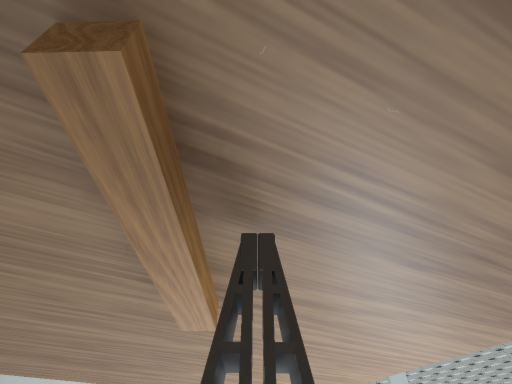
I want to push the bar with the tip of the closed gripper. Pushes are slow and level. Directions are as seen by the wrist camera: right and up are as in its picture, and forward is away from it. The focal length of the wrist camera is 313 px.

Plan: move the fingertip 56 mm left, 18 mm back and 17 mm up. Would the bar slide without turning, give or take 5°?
No
